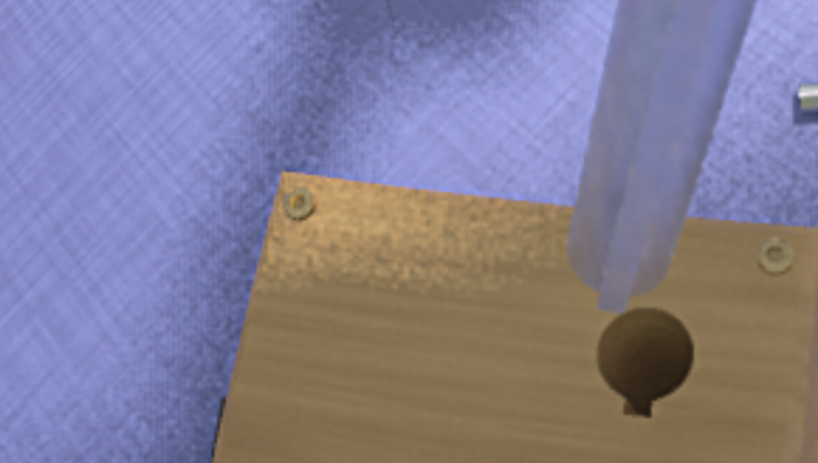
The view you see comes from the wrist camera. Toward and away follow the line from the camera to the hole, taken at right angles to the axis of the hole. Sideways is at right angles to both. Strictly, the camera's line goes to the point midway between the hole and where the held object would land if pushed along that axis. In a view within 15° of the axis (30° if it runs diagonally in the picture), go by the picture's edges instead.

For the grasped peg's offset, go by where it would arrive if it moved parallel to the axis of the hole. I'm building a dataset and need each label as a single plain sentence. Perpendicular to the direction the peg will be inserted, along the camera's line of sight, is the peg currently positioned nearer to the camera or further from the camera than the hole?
It is positioned further from the camera.
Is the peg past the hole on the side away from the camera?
Yes
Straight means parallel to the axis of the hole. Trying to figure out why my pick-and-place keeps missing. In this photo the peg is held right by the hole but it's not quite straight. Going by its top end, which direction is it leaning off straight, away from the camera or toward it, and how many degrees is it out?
Away from the camera, 3.3°
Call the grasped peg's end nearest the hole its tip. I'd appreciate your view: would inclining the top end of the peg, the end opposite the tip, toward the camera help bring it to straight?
Yes
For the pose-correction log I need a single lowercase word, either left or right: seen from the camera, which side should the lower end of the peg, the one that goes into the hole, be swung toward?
right
